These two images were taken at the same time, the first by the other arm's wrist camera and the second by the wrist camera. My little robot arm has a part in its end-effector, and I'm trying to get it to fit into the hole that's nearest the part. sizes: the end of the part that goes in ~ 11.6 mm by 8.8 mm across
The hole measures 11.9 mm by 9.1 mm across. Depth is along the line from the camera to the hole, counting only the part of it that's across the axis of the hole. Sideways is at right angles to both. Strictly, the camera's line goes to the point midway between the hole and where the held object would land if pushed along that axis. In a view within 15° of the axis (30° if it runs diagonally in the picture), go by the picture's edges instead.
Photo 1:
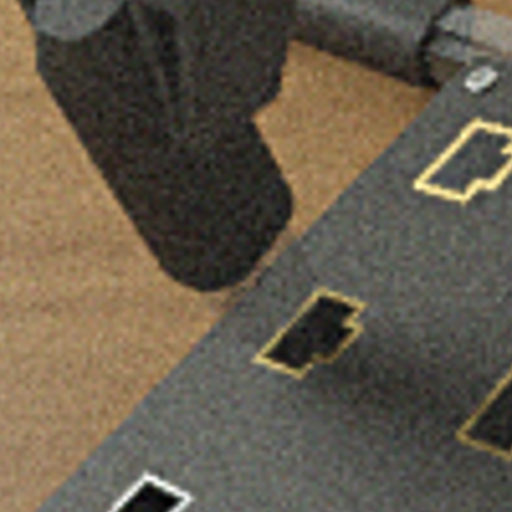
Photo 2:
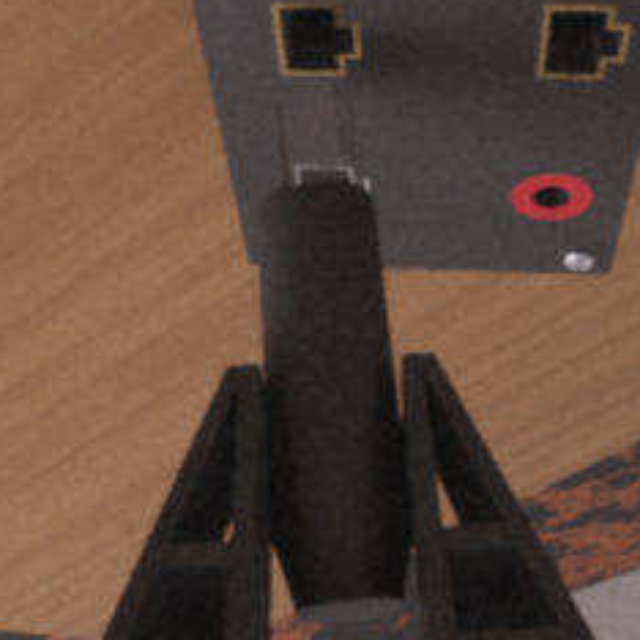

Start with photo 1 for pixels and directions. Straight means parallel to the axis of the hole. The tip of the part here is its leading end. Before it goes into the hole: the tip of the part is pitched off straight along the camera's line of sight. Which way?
Away from the lens
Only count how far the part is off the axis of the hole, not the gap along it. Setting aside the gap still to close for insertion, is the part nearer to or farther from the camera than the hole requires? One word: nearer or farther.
nearer
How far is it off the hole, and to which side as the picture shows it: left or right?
2.8 mm to the left
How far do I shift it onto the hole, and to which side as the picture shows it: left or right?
2.8 mm to the right
